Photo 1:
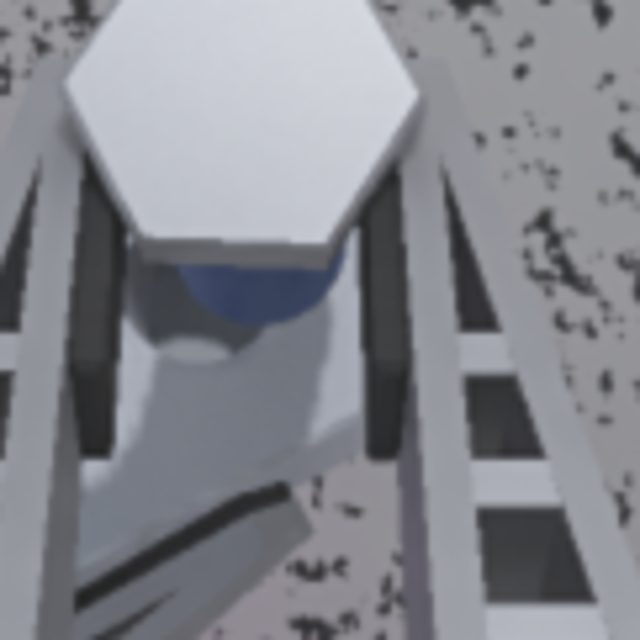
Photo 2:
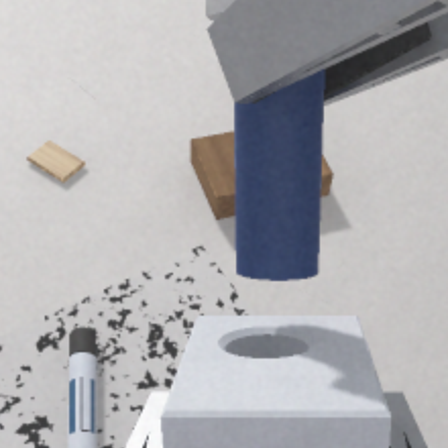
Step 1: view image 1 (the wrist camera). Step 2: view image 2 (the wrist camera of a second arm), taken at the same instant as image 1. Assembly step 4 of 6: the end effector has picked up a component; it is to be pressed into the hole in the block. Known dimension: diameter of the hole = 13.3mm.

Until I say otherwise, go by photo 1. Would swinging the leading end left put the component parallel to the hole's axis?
no

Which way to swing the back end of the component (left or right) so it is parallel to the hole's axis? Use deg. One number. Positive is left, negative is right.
2

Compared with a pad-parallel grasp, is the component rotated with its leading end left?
no

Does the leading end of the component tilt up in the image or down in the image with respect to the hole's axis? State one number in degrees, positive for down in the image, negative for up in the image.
0

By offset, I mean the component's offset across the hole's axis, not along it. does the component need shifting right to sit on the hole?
no

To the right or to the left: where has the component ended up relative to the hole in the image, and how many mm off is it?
To the right, 6 mm

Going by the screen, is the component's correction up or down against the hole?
The correction is down on the screen.

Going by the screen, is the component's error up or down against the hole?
The error is up on the screen.
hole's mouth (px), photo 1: (199,277)
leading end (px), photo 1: (260,239)
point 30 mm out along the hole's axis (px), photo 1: (154,195)
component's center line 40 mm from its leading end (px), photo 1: (241,91)
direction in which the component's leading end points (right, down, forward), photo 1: [0.02, 0.29, 0.96]
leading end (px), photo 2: (277,271)
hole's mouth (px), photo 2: (266,341)
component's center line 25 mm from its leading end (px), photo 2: (278,100)
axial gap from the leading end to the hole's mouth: 10 mm
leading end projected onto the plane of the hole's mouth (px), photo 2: (277,330)
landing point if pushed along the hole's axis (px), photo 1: (268,263)

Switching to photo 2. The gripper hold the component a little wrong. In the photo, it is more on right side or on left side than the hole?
Right side
